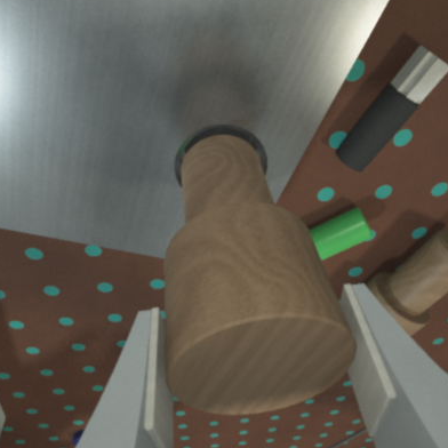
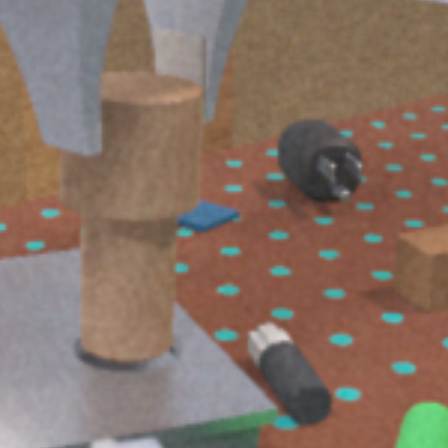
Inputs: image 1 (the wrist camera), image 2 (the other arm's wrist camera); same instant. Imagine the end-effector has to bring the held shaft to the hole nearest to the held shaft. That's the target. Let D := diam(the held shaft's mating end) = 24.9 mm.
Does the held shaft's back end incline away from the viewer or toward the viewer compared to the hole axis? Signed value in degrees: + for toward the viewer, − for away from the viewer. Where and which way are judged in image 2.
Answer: -1
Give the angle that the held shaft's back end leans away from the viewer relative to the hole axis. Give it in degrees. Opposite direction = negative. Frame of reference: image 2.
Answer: 1
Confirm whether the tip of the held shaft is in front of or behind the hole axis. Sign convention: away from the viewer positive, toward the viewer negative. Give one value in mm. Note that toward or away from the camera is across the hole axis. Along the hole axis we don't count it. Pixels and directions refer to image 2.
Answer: -0.1
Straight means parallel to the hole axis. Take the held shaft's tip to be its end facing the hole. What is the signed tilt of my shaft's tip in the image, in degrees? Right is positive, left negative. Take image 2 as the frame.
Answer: -2°
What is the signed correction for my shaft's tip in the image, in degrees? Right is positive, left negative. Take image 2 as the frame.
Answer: 2°
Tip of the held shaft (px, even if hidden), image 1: (220, 168)
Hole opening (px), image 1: (221, 168)
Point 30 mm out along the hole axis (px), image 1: (230, 230)
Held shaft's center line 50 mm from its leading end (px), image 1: (245, 289)
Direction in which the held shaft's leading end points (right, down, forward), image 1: [-0.14, -0.69, 0.71]
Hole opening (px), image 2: (128, 347)
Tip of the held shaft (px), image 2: (126, 345)
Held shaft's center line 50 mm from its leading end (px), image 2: (130, 165)
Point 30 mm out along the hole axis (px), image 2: (127, 242)
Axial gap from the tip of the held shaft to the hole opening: 0.6 mm
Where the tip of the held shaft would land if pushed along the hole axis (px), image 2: (126, 347)
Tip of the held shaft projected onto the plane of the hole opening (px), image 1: (220, 167)
